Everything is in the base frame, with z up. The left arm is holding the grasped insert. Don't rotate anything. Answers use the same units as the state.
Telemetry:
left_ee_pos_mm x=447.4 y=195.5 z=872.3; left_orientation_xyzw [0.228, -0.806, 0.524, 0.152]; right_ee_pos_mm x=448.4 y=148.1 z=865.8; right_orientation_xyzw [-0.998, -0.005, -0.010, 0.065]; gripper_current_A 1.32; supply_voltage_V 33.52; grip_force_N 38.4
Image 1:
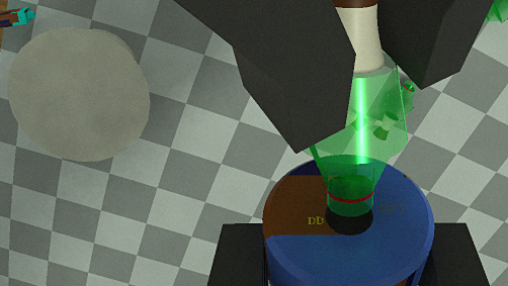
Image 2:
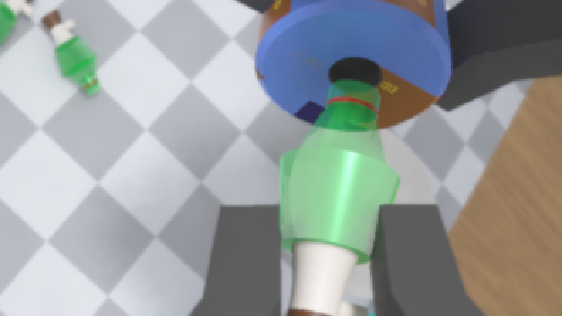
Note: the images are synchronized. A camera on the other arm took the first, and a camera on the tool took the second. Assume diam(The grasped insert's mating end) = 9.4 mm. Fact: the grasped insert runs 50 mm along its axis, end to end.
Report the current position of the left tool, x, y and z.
x=447.4 y=195.5 z=872.3
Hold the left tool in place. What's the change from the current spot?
x=0.0 y=0.0 z=0.0
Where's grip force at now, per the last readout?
38.4 N
